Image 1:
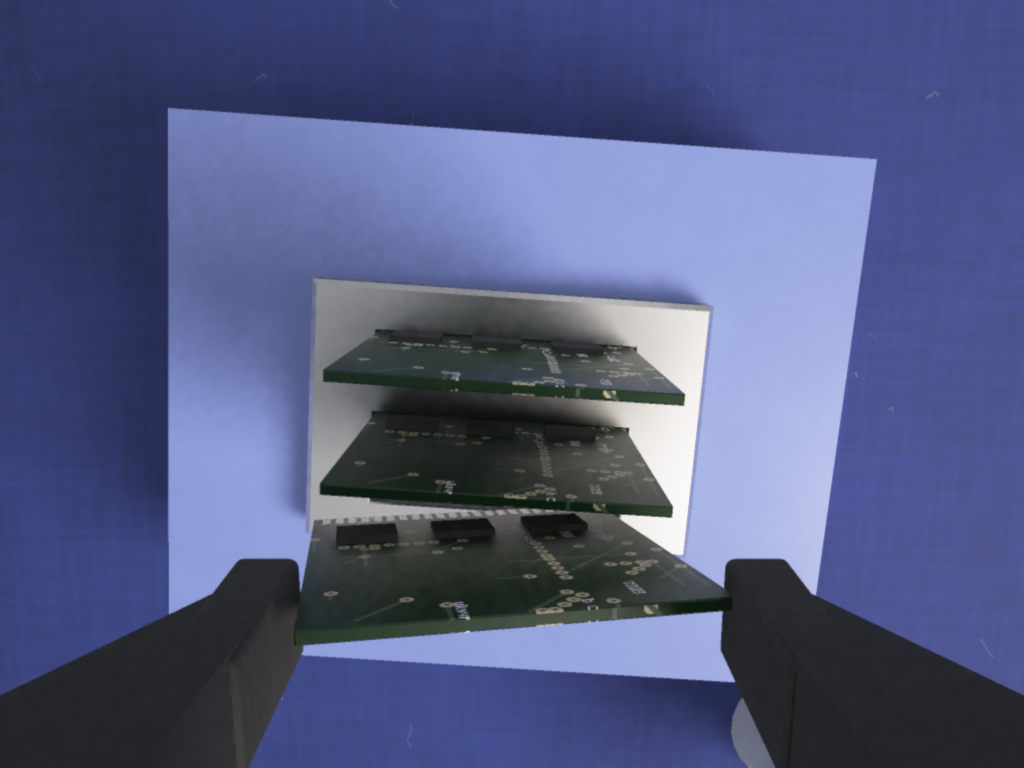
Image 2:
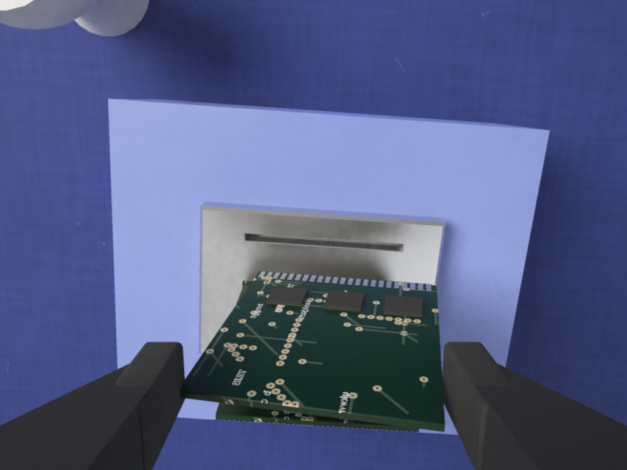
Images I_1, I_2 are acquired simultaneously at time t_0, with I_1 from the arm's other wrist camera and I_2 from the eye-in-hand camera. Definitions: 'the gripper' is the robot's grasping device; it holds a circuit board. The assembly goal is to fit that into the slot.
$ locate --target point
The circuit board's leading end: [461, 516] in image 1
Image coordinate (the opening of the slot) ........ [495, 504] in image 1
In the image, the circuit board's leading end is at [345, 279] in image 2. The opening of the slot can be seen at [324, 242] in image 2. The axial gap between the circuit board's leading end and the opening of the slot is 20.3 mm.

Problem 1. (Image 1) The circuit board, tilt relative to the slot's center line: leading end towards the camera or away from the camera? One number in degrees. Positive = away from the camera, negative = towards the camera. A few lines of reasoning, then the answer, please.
Leading end at [461, 516]
50 mm back along its center line: [524, 616]
If it were straight, that would be at [433, 671]
The difference has a component of 59.0 px towards the camera
At about 8.78 px/mm, that's 59.0 / 8.78 = 6.7 mm
Its rear end leans asin(6.7 / 50) = 8° that way, so its leading end points away from the camera
=> 8
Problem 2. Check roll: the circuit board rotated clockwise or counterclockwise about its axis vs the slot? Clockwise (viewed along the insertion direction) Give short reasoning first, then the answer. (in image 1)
Across its leading end, its midline runs from [317, 524] to [595, 509]
Matched to the slot, that would run from [317, 514] to [595, 518]
So it's rolled about 4° counterclockwise
=> Counterclockwise
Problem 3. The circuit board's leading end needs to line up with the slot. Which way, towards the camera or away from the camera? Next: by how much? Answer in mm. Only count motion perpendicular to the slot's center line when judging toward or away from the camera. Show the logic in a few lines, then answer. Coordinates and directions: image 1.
Image 1: leading end at [461, 516], slot at [495, 504]
Image 2: leading end at [345, 279], slot at [324, 242]
Let g be the gap along the axis, d the offset away from image 1's camera, and s the offset to the right in image 1
s ≈ -5.7 mm
In image 1 it looks 2.2 mm out along the axis: 0.31 g + 0.95 d + 0.06 s = 2.2
In image 2 it looks 10.3 mm out along the axis: 0.27 g - 0.95 d - 0.17 s = 10.3
Solving: g = 20.5 mm, d = -4.0 mm
=> Away, 4.0 mm
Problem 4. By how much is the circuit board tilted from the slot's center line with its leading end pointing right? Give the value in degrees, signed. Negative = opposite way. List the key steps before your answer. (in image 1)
Leading end at [461, 516]
50 mm back along its center line: [524, 616]
If it were straight, that would be at [433, 671]
The difference has a component of 83.7 px right
At about 9.42 px/mm, that's 83.7 / 9.42 = 8.9 mm
Its rear end leans asin(8.9 / 50) = 10° that way, so its leading end points left
=> -10
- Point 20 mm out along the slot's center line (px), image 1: [492, 542]
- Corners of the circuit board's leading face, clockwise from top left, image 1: [317, 519], [595, 504], [595, 513], [317, 529]
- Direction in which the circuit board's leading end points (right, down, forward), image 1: [-0.19, -0.05, 0.98]
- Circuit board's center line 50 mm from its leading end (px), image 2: [306, 405]
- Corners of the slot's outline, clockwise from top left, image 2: [245, 233], [403, 244], [402, 251], [244, 240]
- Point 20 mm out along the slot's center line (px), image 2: [325, 263]
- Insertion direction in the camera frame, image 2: [0.00, -0.26, 0.97]
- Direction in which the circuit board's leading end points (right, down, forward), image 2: [0.19, -0.36, 0.91]
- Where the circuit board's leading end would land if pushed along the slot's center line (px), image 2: [341, 257]
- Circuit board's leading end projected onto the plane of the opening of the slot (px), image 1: [467, 481]
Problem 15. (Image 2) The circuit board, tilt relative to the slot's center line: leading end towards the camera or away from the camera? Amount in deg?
Towards, 5 degrees
